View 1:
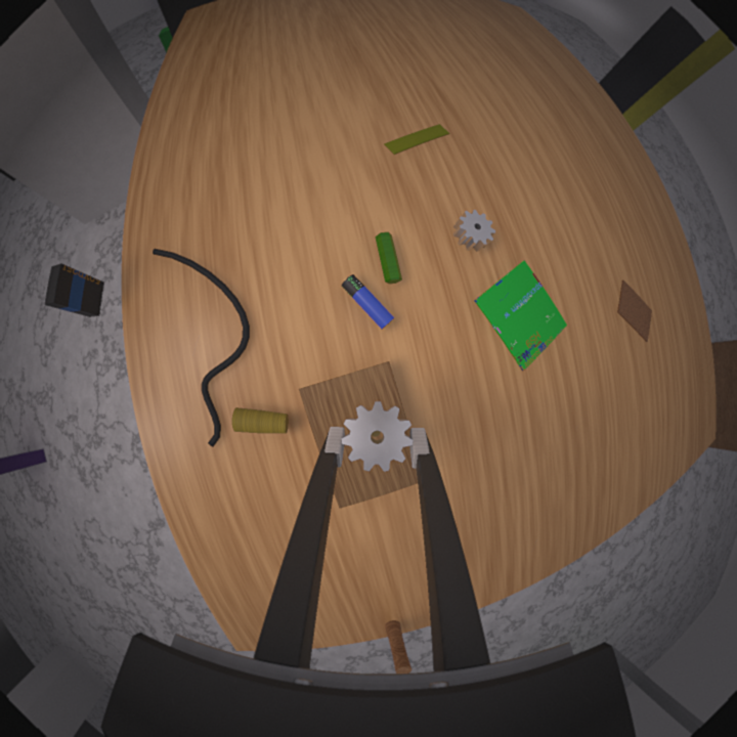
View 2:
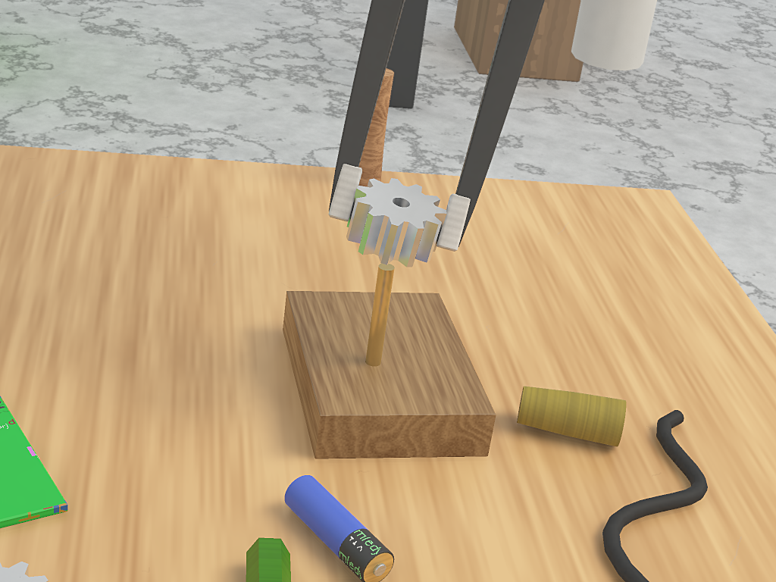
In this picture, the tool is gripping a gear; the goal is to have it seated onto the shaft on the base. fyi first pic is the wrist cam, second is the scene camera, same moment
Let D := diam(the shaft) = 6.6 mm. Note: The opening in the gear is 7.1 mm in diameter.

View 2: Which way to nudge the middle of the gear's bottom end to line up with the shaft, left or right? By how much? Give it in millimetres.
0 mm
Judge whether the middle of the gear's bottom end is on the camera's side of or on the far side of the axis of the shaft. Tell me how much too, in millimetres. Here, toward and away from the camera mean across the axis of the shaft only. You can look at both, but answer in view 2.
1 mm to the camera's side
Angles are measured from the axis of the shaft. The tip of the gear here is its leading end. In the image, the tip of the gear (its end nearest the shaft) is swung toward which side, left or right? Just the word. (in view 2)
left
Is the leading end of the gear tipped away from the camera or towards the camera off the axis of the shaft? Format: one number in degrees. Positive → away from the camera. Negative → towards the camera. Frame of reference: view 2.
5
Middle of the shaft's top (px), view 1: (375, 431)
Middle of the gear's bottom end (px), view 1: (377, 433)
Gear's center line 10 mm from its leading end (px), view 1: (377, 435)
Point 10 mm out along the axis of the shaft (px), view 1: (377, 434)
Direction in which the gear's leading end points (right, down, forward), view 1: [0.03, 0.12, 0.99]
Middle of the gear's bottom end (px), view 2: (390, 240)
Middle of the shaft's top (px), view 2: (386, 266)
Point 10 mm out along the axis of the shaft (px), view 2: (389, 244)
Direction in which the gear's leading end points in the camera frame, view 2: [-0.23, 0.81, 0.54]
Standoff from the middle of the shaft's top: 12 mm
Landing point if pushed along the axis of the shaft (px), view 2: (386, 267)
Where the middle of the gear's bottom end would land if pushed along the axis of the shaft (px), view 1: (375, 430)
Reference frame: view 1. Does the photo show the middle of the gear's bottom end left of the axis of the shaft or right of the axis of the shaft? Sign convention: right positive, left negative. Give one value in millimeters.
0
